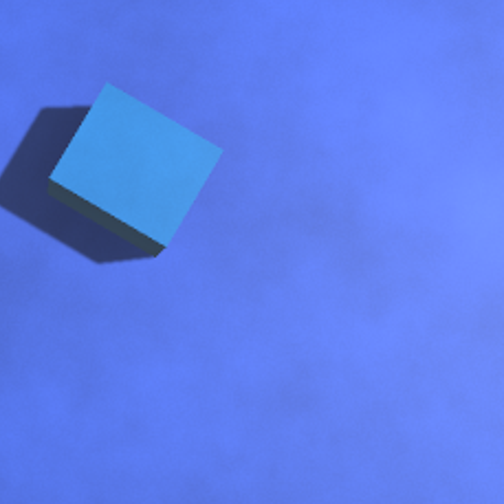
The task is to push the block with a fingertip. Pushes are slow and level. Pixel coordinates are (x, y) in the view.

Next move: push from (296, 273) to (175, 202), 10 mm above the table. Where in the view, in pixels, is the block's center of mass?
(131, 172)

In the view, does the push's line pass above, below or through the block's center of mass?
Through it

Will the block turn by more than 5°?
No
